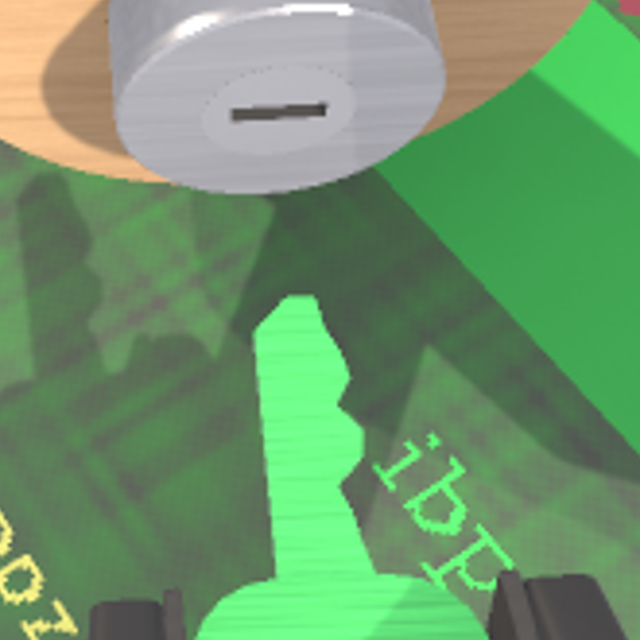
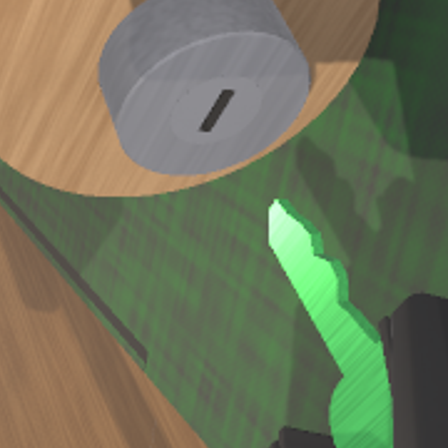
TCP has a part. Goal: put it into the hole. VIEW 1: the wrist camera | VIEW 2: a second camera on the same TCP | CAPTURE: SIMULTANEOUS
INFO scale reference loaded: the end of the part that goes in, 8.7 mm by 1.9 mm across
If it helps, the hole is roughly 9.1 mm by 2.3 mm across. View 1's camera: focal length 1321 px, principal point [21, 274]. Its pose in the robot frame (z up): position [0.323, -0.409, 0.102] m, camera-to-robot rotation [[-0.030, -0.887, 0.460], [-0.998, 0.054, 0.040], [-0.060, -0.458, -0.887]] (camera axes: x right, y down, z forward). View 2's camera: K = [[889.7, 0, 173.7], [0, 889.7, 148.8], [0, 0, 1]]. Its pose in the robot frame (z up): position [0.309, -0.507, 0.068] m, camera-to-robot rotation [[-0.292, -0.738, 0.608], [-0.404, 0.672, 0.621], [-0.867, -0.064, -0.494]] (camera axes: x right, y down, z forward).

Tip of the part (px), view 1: [299, 300]
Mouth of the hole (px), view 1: [278, 112]
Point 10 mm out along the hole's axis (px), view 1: [291, 203]
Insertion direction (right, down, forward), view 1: [-0.03, -0.89, 0.46]
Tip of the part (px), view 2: [277, 205]
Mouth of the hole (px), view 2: [216, 110]
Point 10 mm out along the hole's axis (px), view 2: [238, 159]
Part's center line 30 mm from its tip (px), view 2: [388, 395]
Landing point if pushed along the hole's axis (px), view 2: [234, 112]
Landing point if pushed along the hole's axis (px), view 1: [275, 131]
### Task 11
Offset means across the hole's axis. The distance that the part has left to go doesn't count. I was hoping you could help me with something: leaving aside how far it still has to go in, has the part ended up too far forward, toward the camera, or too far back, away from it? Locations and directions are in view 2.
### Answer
back
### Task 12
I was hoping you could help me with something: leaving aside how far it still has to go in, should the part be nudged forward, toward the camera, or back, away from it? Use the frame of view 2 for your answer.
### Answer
forward
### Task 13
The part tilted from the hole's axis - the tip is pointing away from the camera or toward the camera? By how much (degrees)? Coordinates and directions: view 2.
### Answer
Toward, 5°
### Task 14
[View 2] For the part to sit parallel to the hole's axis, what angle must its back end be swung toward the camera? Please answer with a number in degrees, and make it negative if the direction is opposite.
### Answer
5
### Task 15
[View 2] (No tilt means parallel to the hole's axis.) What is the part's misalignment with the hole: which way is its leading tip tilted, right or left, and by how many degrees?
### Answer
Left, 5 degrees
